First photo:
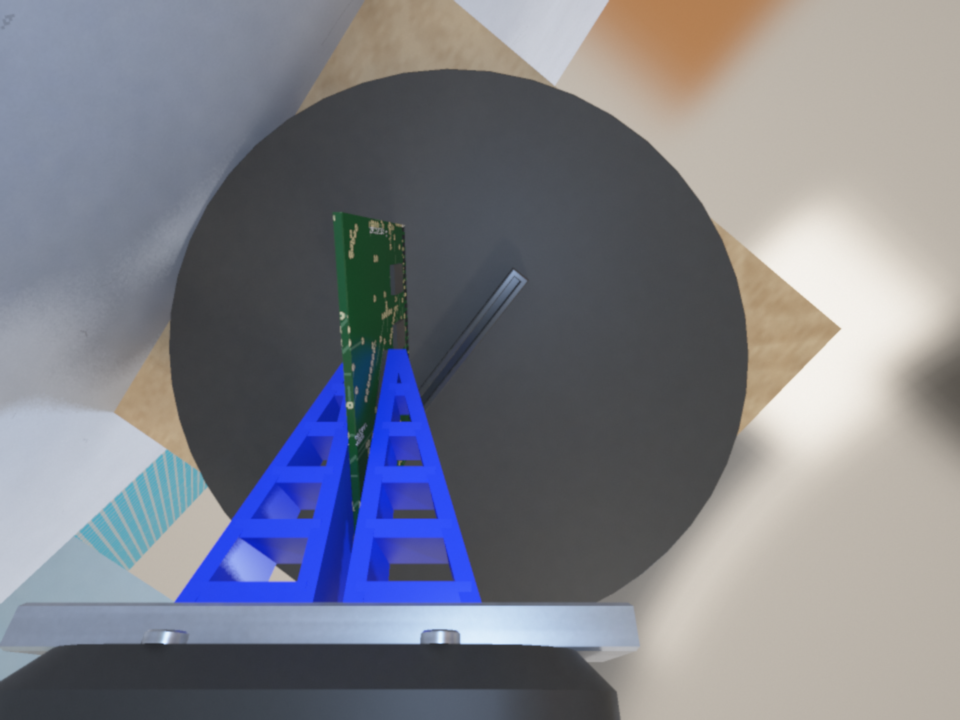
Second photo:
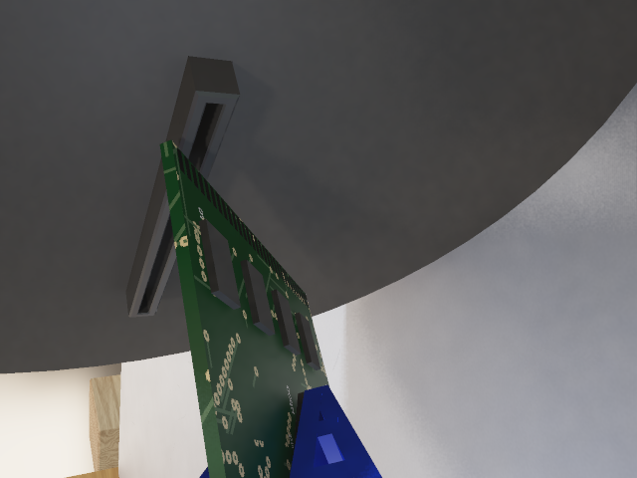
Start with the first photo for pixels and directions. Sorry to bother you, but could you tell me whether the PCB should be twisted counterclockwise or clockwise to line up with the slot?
Clockwise

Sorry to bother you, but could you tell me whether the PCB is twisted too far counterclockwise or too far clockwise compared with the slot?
Counterclockwise

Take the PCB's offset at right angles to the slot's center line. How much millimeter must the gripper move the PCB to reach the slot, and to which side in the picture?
12 mm to the right

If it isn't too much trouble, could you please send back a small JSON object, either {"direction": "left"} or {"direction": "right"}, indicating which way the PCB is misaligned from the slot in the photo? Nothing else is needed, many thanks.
{"direction": "left"}

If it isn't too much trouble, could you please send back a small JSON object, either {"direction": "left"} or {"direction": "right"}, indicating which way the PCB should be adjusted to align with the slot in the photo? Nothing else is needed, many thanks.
{"direction": "right"}

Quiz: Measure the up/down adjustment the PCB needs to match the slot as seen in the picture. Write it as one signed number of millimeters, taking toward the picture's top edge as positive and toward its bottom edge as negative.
-8 mm

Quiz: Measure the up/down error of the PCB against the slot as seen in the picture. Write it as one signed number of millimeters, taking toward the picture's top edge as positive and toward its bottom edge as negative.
+8 mm
